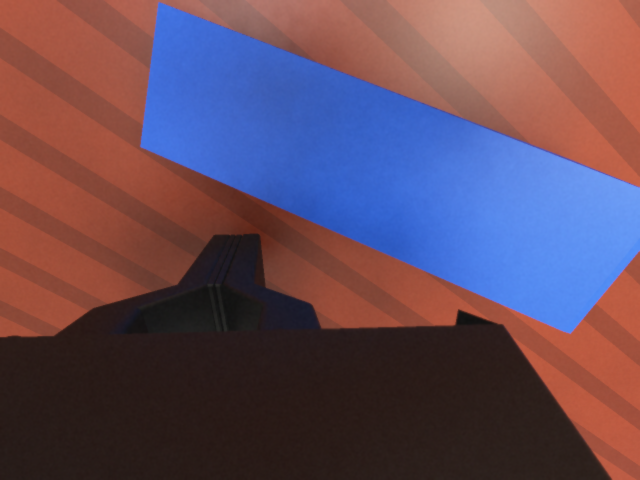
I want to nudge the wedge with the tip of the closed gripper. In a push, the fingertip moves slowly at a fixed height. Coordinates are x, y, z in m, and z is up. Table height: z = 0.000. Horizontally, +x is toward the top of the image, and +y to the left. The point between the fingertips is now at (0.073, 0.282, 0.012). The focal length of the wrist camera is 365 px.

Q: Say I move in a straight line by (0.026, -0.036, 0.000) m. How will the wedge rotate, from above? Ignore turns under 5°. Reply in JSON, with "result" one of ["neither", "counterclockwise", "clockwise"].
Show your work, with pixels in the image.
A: The push goes from (240, 266) to (372, 178).
In the image, it goes mostly right.
The center of mass is at (421, 182).
The push's line passes above the center of mass.
Pushing right, above the center of mass, turns it clockwise.
Answer: {"result": "clockwise"}

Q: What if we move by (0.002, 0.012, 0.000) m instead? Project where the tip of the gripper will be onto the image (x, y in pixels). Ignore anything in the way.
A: (196, 260)

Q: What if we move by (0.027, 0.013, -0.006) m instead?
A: (186, 167)

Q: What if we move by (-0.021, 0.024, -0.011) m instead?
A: (180, 305)
